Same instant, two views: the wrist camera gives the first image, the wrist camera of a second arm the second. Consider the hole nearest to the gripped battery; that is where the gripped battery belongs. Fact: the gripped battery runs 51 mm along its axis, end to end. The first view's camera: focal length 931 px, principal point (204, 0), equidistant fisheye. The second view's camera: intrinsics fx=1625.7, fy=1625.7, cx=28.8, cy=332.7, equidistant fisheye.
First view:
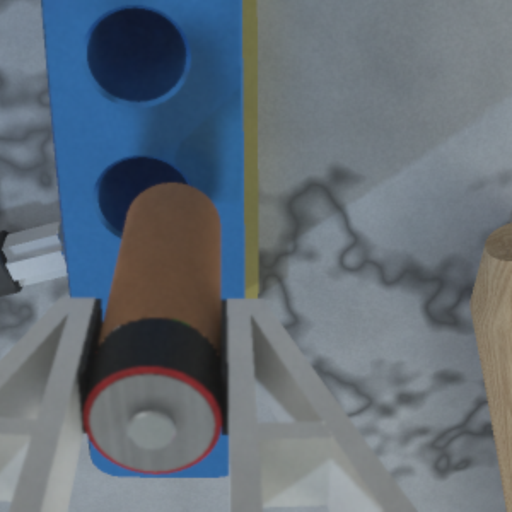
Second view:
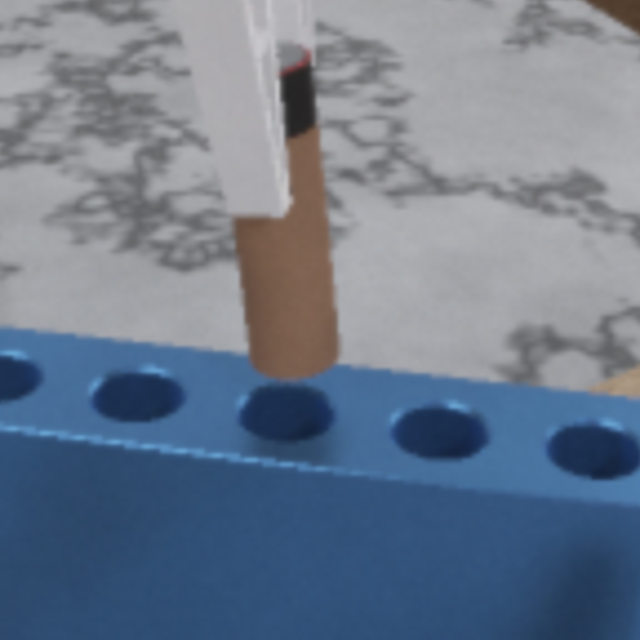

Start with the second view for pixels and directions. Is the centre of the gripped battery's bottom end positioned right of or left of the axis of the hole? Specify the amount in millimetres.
right, 1.3 mm
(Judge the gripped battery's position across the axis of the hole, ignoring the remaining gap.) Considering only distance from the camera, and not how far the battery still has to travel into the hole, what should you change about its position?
Move it closer to the camera
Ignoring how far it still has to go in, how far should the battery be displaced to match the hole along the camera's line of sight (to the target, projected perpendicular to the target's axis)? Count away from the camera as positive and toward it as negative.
-4.8 mm
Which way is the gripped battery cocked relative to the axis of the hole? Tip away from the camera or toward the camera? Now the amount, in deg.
toward, 1°
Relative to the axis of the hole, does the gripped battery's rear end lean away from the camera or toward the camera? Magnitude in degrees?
away, 1°
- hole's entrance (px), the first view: (144, 201)
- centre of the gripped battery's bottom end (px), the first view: (173, 225)
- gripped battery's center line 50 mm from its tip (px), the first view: (151, 425)
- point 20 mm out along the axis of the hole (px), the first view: (133, 270)
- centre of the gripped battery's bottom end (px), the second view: (295, 357)
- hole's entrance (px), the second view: (286, 411)
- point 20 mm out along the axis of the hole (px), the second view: (287, 300)
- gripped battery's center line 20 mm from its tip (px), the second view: (282, 243)
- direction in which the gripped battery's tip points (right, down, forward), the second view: [0.17, 0.86, 0.47]
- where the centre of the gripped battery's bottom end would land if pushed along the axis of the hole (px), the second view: (294, 394)
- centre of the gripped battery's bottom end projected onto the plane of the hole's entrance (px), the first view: (175, 202)
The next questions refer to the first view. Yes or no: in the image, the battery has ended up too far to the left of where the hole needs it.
No
